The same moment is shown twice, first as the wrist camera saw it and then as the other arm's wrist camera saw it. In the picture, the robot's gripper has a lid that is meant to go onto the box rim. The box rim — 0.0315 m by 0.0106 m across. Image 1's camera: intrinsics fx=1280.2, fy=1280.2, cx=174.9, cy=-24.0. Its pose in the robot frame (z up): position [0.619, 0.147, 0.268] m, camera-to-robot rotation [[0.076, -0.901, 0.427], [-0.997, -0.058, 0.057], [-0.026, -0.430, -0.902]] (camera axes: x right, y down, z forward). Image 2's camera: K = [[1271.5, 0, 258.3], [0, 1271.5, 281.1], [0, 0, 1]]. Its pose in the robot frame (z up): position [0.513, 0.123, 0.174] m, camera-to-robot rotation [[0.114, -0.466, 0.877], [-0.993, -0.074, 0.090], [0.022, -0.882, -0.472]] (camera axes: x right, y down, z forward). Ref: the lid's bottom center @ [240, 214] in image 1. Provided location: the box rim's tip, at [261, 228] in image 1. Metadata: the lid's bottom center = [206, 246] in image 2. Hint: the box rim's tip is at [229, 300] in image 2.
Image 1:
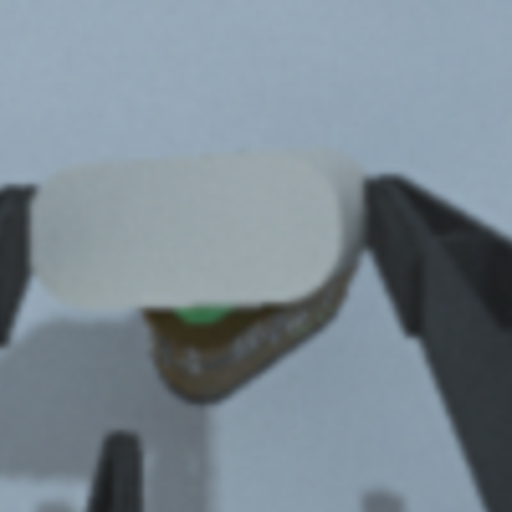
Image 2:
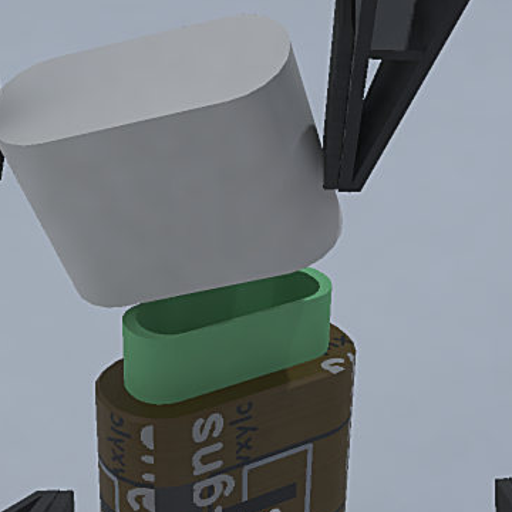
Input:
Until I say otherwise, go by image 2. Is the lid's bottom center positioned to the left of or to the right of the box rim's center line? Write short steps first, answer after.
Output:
Bottom at [206, 246], box rim at [229, 300]
Gap along the axis ≈ 8.2 mm
Pushed straight on, it lands at [206, 300]
Its miss has a component of 23.6 px left
Scale that way ≈ 7.26 px/mm
Offset = 23.6 / 7.26 = 3.3 mm
=> left
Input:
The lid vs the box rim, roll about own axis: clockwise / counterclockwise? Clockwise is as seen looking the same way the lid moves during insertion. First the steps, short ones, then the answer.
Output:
Across its bottom, its midline runs from [75, 274] to [342, 218]
Matched to the box rim, that would run from [90, 324] to [316, 172]
So it's rolled about 33° clockwise
=> clockwise
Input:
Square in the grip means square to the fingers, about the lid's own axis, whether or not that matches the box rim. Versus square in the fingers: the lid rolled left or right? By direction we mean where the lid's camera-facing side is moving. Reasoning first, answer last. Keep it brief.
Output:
Across its bottom, its midline runs from [75, 274] to [342, 218]
Square in the fingers, that would run from [76, 269] to [342, 223]
So it's rolled about 3° right
=> right
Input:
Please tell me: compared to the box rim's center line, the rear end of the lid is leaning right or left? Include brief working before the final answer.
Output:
Bottom at [206, 246]
20 mm back along its center line: [160, 135]
If it were straight, that would be at [206, 106]
The difference has a component of 45.6 px left
At about 7.98 px/mm, that's 45.6 / 7.98 = 5.7 mm
Its rear end leans asin(5.7 / 20) = 17° that way, so its bottom points right
=> left
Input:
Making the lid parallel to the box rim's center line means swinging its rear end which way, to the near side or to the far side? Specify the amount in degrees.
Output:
far side, 18°
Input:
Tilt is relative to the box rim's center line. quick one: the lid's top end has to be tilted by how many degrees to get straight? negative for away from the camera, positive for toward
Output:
-18°
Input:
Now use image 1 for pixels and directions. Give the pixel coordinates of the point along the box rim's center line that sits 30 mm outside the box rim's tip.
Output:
[270, 164]
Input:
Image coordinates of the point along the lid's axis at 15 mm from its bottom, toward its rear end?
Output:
[210, 222]
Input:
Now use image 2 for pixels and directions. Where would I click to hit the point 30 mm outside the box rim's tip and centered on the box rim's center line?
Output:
[232, 93]
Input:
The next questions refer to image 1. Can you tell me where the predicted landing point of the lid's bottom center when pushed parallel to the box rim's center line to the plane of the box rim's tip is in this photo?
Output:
[239, 229]
